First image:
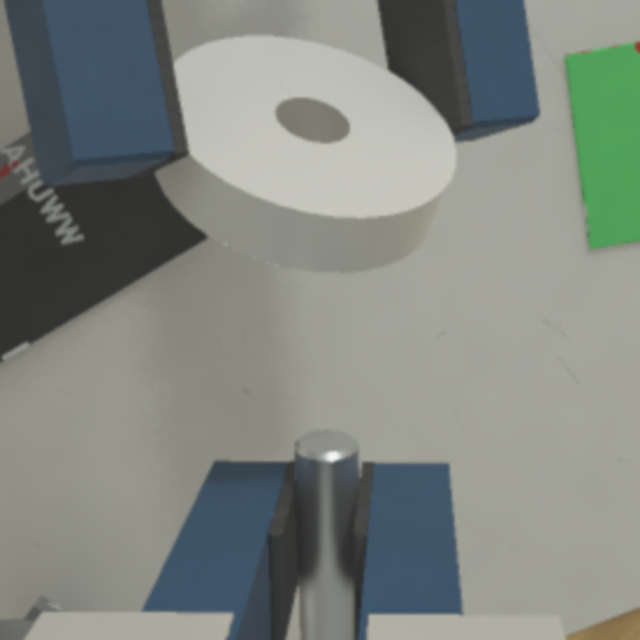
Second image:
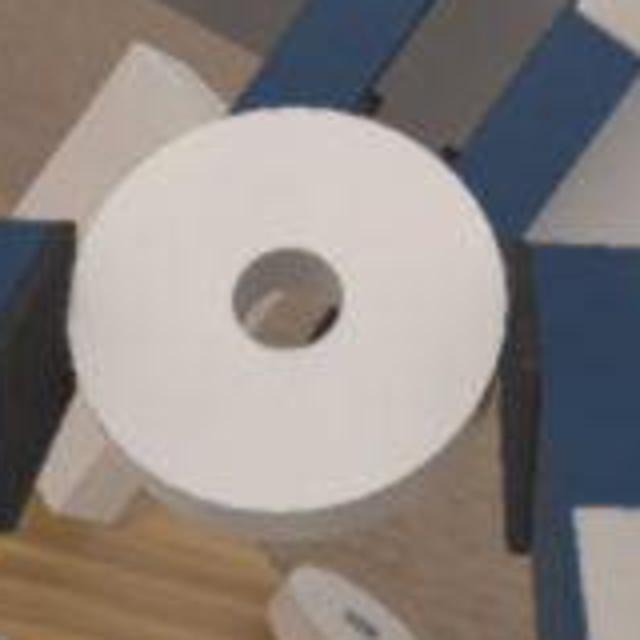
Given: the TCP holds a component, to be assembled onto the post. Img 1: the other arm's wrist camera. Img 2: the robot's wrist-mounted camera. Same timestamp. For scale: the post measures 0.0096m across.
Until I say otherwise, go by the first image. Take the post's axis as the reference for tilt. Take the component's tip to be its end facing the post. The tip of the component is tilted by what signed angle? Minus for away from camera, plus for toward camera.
-24°

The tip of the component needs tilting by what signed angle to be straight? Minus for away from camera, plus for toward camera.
+24°

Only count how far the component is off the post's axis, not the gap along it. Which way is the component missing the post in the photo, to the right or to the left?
It's missing it to the left.

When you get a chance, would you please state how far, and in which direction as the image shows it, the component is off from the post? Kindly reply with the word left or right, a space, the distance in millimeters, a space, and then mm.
left 3.2 mm

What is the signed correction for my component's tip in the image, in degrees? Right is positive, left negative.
13°

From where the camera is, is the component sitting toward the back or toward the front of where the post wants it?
back

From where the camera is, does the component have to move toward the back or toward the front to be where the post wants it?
front
